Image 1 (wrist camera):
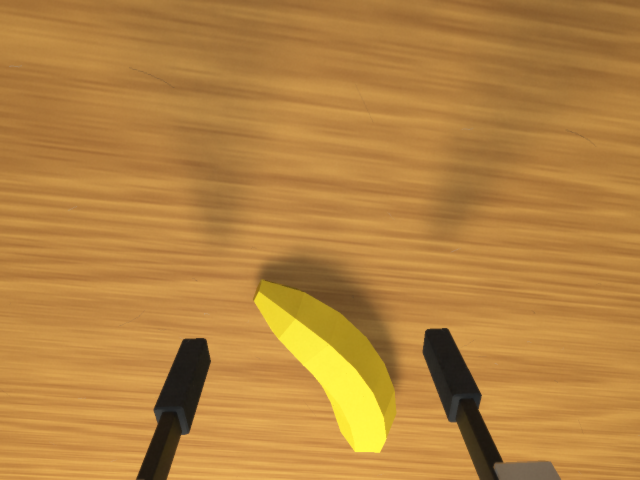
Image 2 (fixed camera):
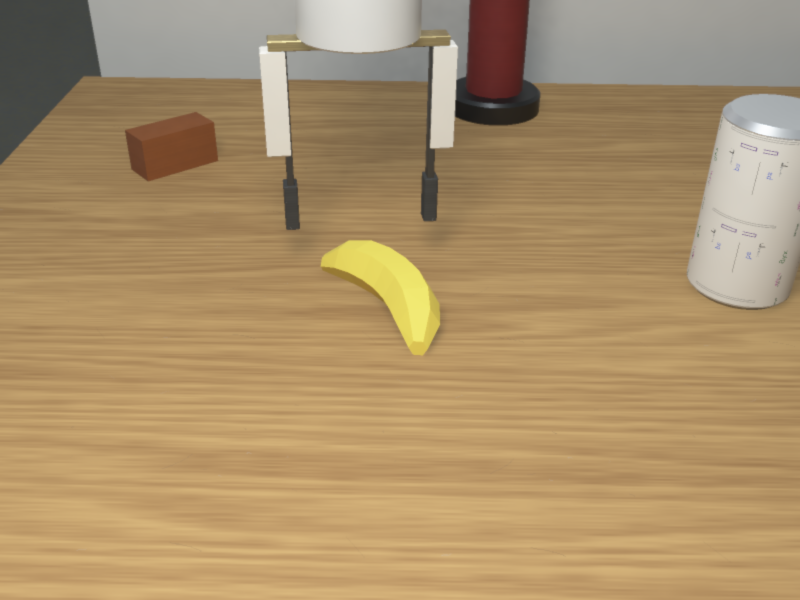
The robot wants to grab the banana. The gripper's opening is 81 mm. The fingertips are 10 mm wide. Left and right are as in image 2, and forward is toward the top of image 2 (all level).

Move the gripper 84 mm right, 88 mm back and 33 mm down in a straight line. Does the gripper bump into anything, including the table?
Yes.
